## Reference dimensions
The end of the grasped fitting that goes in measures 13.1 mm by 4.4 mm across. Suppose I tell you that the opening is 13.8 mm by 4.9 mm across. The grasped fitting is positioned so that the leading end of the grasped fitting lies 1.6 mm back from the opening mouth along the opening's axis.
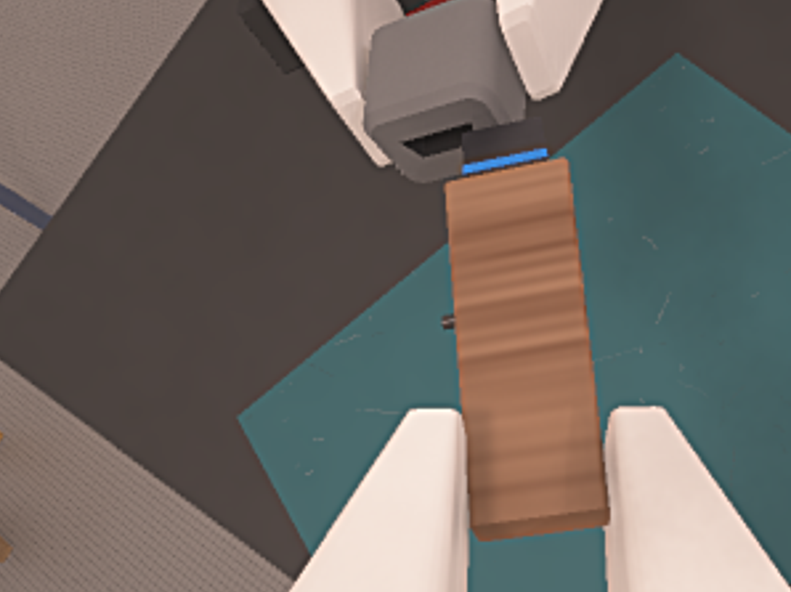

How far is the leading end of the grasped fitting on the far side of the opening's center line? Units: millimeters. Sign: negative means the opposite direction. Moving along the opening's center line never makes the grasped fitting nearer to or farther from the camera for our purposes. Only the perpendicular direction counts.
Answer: -4.9
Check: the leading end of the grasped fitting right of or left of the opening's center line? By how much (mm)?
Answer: right, 10.3 mm
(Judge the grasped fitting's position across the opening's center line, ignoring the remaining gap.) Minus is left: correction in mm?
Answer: -10.3 mm
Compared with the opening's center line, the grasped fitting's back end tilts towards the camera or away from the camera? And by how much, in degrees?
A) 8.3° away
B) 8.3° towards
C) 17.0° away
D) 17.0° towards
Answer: D
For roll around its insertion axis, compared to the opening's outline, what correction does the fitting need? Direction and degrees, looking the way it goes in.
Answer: Counterclockwise 12.7°
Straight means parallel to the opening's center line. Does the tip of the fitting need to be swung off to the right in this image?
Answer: Yes.
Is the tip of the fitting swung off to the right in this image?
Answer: No.
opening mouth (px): (441, 142)
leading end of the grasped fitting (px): (503, 136)
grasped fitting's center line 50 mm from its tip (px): (528, 387)
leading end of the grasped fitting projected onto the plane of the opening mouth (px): (504, 127)
